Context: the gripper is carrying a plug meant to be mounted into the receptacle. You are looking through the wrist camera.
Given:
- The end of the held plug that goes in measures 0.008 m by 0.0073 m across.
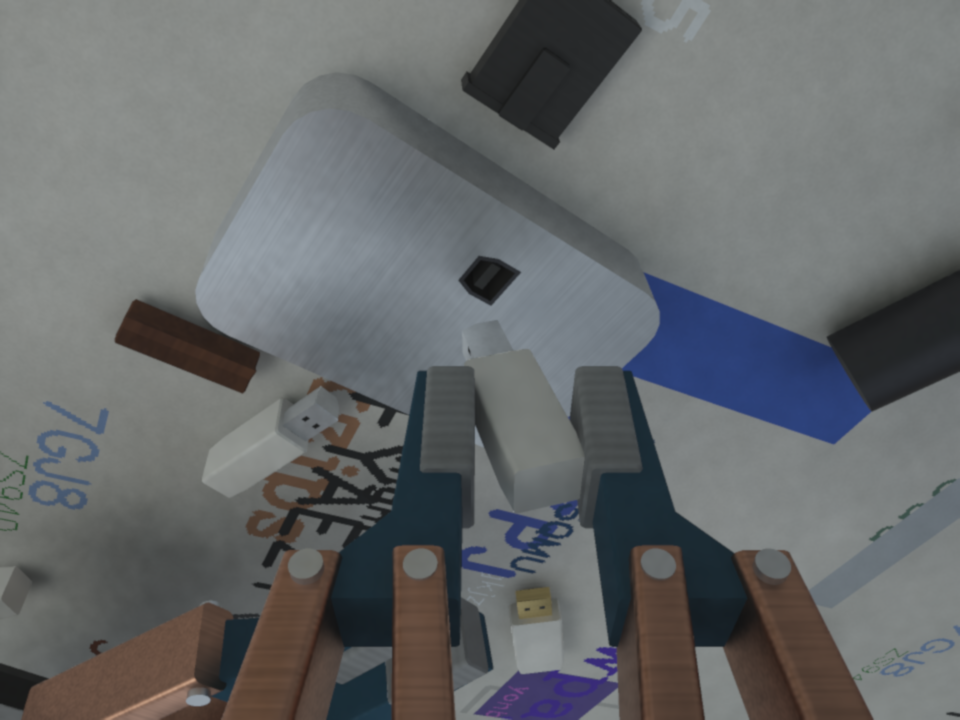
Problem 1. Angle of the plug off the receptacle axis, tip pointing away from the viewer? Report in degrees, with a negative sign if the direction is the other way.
2
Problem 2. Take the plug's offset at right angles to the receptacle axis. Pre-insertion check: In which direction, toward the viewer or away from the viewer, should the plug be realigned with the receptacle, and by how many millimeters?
Toward the viewer, 6 mm
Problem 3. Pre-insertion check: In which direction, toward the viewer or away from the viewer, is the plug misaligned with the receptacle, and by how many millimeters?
Away from the viewer, 6 mm
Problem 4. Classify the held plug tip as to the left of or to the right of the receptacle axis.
Left
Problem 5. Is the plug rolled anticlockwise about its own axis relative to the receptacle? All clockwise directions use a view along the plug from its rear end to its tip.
Yes
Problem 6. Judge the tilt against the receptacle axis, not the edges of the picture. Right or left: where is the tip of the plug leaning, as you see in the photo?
left
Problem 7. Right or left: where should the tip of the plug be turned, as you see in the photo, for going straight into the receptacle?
right
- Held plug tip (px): (479, 338)
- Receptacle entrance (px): (487, 278)
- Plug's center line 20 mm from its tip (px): (509, 401)
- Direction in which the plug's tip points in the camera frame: [-0.27, -0.59, 0.76]
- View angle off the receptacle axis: 36°
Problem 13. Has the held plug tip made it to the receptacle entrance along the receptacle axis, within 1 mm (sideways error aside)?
No
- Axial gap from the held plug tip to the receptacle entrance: 12 mm
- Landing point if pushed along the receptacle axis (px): (475, 303)
